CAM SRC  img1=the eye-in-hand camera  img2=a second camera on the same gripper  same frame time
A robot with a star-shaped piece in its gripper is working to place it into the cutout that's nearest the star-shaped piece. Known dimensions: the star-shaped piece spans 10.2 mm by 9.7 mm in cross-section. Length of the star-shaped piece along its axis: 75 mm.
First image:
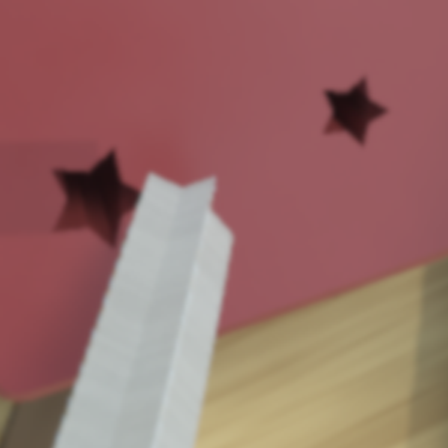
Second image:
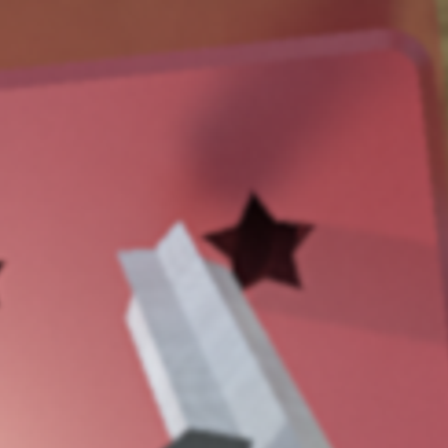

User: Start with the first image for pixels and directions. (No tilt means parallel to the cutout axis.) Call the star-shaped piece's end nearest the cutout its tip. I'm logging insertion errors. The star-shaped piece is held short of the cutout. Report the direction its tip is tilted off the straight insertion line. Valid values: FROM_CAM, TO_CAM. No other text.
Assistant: TO_CAM
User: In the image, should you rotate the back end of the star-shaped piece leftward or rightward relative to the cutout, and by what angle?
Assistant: Rightward, 14°
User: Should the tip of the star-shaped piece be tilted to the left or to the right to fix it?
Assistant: The tip should be tilted to the left.
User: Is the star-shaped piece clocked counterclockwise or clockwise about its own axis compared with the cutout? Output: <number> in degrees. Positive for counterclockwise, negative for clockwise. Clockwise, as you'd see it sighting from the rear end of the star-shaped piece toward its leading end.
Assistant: -19
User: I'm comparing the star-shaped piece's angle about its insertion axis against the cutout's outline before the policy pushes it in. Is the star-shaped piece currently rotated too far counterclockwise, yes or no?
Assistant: No.
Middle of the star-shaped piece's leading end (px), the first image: (180, 216)
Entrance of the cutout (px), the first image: (97, 199)
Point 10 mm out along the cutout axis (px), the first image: (103, 226)
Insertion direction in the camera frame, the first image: [0.00, -0.23, 0.97]
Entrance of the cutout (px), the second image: (260, 247)
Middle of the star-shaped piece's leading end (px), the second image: (169, 277)
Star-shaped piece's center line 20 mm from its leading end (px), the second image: (199, 342)
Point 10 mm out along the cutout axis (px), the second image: (252, 285)
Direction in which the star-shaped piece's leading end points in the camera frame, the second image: [-0.23, -0.26, 0.94]
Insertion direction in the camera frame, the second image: [0.01, -0.34, 0.94]
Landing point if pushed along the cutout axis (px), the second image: (181, 239)
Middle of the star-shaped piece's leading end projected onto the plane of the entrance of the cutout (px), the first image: (169, 190)
